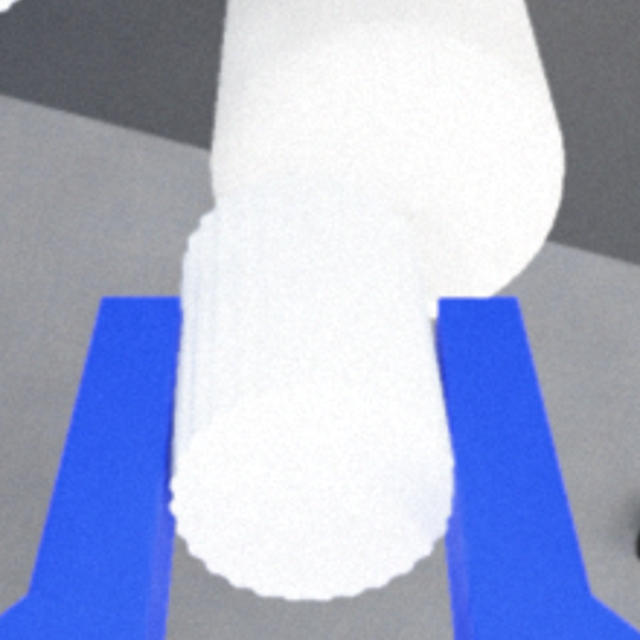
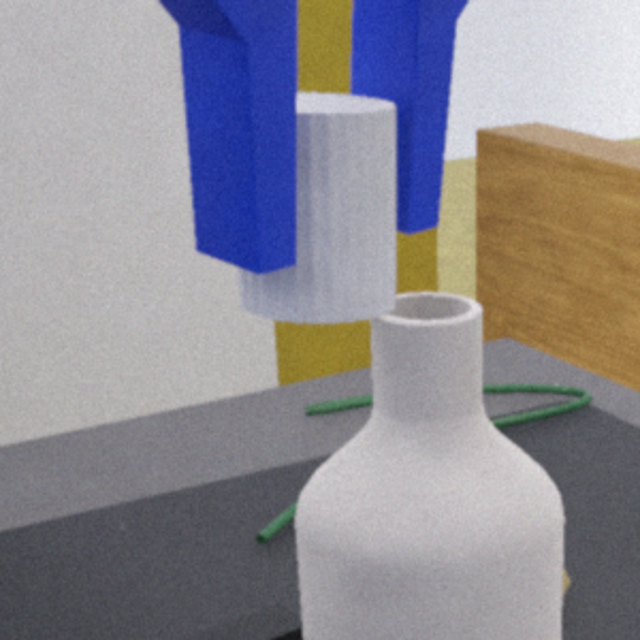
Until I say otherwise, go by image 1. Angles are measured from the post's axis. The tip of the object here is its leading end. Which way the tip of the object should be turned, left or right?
It should be turned to the right.
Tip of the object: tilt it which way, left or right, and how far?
2° to the right
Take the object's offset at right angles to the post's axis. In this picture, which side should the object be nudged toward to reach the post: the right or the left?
It should be nudged toward the right.
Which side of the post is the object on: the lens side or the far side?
the lens side
